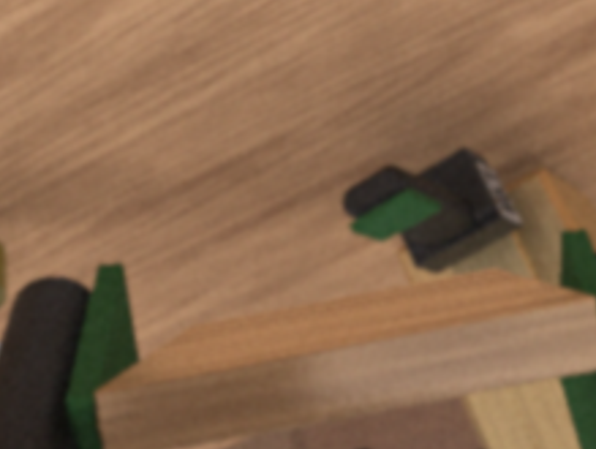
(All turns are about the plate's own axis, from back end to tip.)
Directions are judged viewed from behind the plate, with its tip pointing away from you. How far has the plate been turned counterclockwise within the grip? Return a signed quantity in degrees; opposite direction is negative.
6.4
